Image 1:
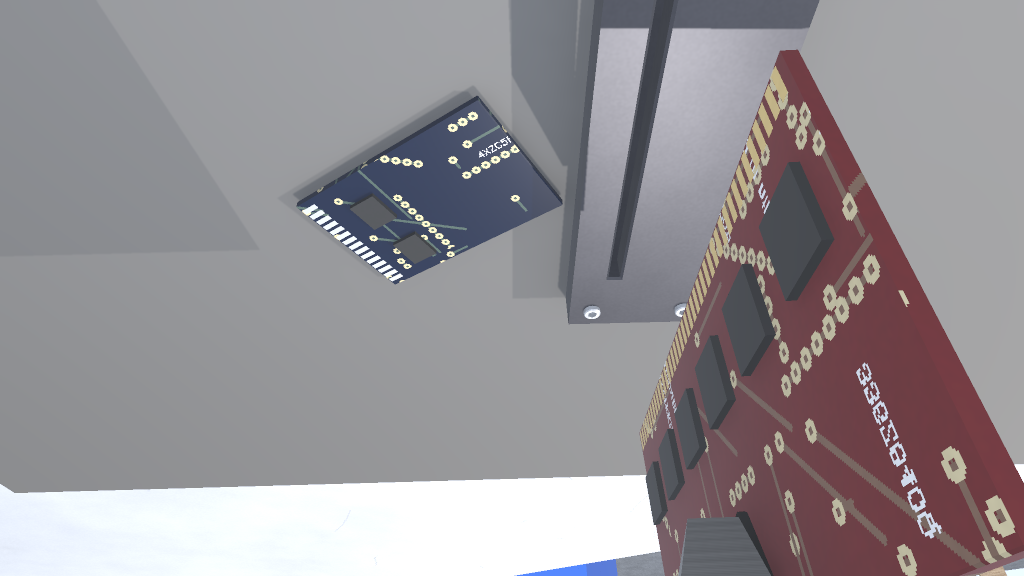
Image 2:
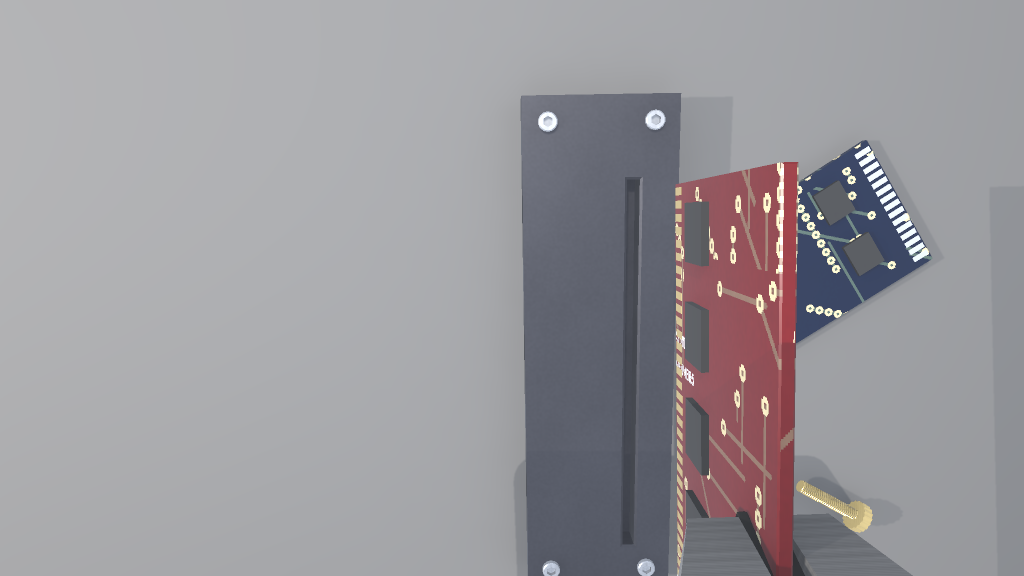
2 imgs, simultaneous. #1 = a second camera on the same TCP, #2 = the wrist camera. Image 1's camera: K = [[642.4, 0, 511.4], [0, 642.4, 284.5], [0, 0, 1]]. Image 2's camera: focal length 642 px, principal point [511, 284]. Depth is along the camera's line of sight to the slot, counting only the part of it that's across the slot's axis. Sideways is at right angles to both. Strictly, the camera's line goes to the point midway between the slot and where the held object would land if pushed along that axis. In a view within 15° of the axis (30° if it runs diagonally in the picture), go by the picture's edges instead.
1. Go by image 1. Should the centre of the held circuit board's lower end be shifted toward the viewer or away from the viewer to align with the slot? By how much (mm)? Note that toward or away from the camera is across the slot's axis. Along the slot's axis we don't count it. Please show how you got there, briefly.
Image 1: leading end at [688, 313], slot at [642, 127]
Image 2: leading end at [681, 449], slot at [631, 371]
Let g be the gap along the axis, d the offset away from image 1's camera, and s the offset to the right in image 1
s ≈ -0.2 mm
In image 1 it looks 26.7 mm out along the axis: 0.63 g + 0.78 d = 26.7
In image 2 it looks 14.7 mm out along the axis: 0.35 g - 0.92 d - 0.19 s = 14.7
Solving: g = 42.2 mm, d = 0.1 mm
Answer: toward, 0.1 mm
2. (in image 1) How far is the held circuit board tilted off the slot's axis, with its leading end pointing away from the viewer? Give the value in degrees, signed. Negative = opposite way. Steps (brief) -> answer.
Leading end at [688, 313]
20 mm back along its center line: [722, 448]
If it were straight, that would be at [721, 444]
The difference has a component of 4.9 px away from the viewer
At about 3.4 px/mm, that's 4.9 / 3.4 = 1.4 mm
Its rear end leans asin(1.4 / 20) = 4° that way, so its leading end points toward the viewer
Answer: -4
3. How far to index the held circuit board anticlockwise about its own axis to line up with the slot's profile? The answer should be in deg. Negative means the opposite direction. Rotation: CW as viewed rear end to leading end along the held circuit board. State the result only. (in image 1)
-1
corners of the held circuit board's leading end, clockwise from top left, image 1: [772, 68], [789, 67], [648, 427], [640, 427]
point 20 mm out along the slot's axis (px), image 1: [661, 202]
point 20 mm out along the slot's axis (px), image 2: [650, 403]
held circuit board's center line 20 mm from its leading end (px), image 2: [718, 504]
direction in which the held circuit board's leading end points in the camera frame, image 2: [0.02, -0.11, 0.99]
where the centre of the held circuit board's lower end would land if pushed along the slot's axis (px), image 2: [631, 370]
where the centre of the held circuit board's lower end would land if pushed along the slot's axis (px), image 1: [641, 128]
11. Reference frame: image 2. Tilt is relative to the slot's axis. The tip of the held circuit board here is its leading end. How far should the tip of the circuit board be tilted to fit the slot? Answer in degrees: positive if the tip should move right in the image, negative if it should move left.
-2°
